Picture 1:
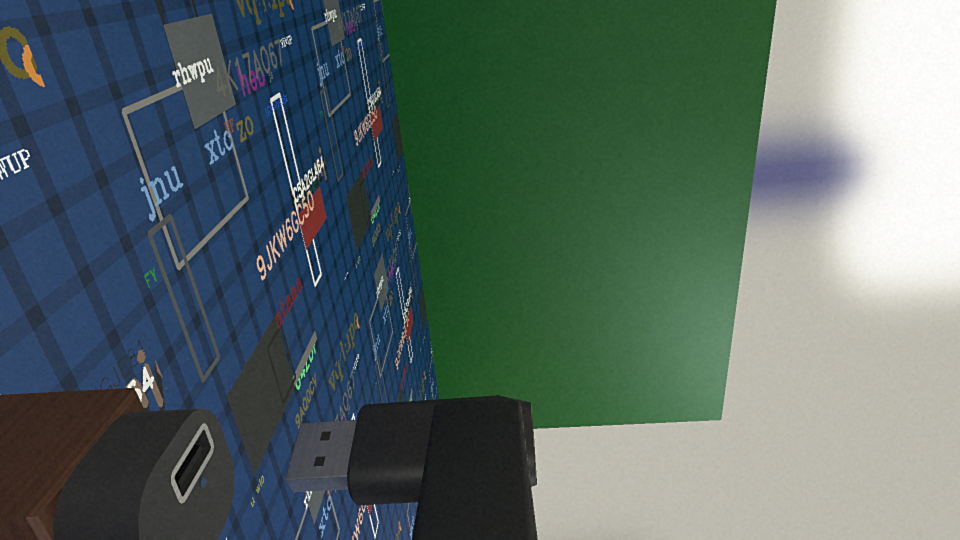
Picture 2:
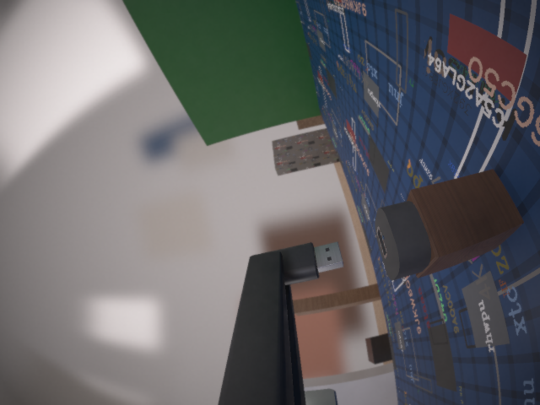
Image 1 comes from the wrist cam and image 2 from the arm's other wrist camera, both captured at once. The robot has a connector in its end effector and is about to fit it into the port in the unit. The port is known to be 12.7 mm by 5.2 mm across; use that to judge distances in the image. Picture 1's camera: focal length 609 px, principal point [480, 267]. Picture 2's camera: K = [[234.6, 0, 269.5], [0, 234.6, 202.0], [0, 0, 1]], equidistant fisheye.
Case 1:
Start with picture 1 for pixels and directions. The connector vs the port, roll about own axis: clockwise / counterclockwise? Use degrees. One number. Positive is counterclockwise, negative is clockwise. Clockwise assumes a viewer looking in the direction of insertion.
14
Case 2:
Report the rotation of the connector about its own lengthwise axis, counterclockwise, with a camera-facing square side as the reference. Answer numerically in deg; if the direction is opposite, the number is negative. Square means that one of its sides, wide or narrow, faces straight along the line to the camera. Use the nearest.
-33
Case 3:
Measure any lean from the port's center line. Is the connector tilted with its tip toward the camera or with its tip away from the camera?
It's tilted 2° with its tip away from the camera.
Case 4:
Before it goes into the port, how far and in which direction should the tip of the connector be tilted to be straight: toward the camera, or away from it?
2° toward the camera
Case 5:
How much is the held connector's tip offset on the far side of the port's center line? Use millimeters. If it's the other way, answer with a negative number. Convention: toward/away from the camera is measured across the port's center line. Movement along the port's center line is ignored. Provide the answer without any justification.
-1.0
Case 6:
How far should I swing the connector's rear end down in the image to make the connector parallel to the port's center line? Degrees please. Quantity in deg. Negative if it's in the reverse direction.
1
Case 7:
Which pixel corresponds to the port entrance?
[193, 461]
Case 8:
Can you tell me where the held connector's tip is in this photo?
[296, 457]
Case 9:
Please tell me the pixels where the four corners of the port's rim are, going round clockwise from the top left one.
[203, 428], [211, 448], [182, 498], [173, 477]
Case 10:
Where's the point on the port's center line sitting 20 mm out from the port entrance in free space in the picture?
[296, 457]
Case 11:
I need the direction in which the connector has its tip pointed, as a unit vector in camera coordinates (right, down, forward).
[-0.99, 0.09, 0.09]
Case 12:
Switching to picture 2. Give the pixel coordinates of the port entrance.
[381, 242]
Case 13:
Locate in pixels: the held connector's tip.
[340, 253]
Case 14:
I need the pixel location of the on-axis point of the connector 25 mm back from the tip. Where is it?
[289, 265]
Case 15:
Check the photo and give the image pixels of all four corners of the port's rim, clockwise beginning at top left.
[378, 228], [386, 252], [384, 256], [377, 232]
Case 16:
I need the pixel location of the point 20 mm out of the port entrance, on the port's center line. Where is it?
[341, 251]
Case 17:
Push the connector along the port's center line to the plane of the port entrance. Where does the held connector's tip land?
[382, 244]
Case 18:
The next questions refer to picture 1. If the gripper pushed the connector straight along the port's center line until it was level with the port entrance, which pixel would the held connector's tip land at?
[190, 461]
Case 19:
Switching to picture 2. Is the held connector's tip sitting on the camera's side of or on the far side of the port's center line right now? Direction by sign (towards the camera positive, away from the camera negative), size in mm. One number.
-0.4
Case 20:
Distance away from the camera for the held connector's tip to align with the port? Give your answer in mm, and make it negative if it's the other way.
-0.4
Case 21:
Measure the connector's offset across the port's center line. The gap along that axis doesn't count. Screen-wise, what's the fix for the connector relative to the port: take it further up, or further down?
Take it further up on the screen.
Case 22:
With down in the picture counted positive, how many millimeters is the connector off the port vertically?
0.9 mm
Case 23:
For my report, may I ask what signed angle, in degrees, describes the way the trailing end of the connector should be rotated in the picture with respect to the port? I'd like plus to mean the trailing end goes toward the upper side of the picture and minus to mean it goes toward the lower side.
+2°
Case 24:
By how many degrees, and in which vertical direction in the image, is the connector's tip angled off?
2° up
